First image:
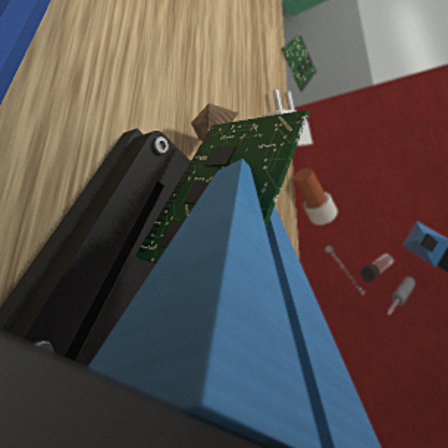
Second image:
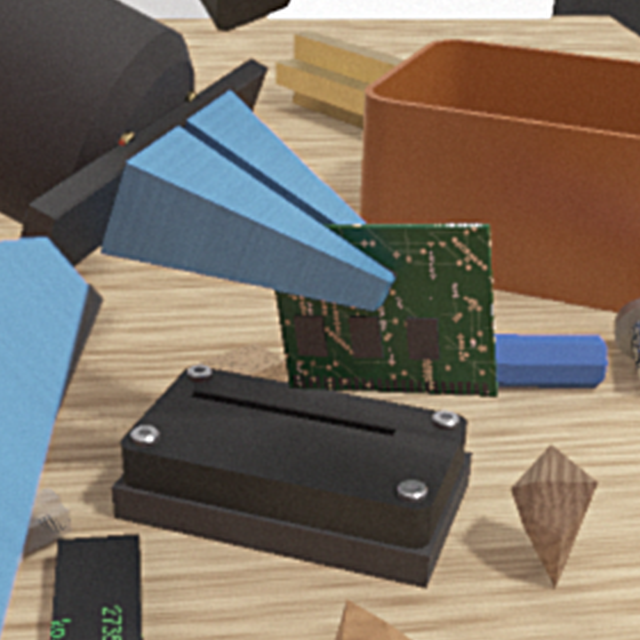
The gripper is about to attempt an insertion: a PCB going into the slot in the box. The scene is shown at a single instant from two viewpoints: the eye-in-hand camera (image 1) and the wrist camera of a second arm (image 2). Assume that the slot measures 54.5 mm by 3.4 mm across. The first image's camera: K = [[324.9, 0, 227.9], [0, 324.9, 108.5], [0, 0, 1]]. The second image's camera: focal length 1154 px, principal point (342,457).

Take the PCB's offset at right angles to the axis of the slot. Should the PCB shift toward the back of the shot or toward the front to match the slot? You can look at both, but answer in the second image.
Toward the back
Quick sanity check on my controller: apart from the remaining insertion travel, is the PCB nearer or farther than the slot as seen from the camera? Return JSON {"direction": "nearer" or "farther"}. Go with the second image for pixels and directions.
{"direction": "nearer"}
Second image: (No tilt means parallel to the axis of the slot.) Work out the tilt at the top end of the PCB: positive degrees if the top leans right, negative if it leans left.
-8°
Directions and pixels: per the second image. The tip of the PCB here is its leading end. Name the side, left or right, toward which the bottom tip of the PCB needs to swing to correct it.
left
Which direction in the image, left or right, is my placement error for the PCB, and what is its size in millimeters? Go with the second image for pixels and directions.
Right, 24.8 mm
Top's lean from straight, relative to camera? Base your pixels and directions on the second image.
3° away from the camera.
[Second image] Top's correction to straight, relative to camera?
3° toward the camera.
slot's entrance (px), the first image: (123,256)
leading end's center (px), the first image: (179,183)
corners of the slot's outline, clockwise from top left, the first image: (158,181), (164,186), (74,362), (64,358)
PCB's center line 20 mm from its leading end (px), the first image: (219,183)
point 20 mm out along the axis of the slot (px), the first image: (165,257)
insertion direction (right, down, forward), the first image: [-0.77, 0.25, 0.59]
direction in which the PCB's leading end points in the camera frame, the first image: [-0.71, 0.15, 0.69]
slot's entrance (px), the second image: (290,412)
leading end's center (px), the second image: (391,392)
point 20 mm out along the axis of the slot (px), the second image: (291,342)
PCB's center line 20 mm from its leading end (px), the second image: (383,316)
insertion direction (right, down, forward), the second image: [-0.03, 0.83, 0.55]
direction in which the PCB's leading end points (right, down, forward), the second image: [0.11, 0.86, 0.50]
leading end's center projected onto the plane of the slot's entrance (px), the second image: (388,430)
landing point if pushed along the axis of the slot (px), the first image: (159,186)
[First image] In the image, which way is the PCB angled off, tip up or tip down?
Tip up
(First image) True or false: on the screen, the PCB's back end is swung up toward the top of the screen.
False
